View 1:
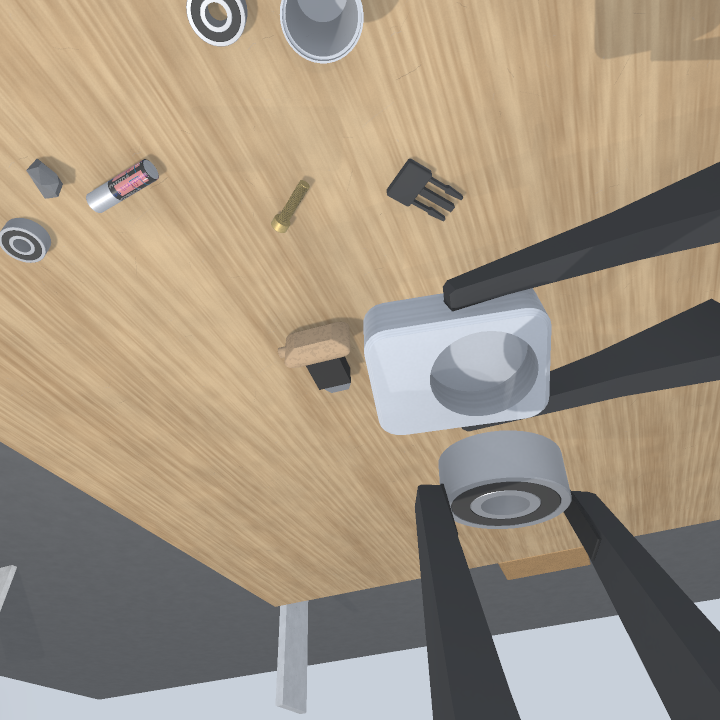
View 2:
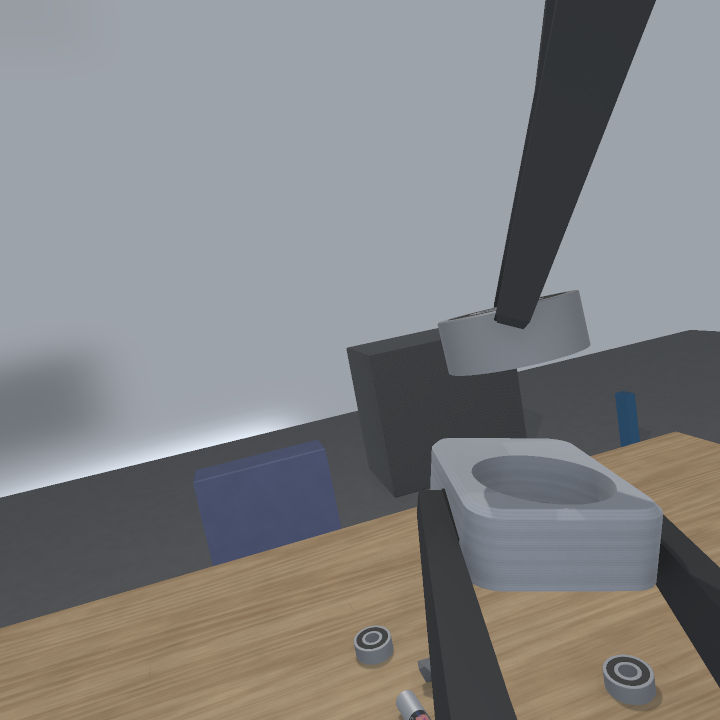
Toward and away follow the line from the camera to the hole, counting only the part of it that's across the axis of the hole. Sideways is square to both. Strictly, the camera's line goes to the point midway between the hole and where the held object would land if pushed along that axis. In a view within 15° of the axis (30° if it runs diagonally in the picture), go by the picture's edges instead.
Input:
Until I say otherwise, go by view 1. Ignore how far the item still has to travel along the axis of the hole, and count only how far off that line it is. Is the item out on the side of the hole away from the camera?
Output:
Yes
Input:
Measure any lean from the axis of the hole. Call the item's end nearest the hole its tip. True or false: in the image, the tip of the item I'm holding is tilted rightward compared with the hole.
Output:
True
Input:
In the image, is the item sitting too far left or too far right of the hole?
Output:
Left
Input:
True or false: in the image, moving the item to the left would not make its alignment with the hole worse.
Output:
False
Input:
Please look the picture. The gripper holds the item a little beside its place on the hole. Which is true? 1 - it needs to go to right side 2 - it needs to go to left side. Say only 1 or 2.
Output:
1
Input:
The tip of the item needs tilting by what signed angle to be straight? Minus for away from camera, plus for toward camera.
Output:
-13.5°
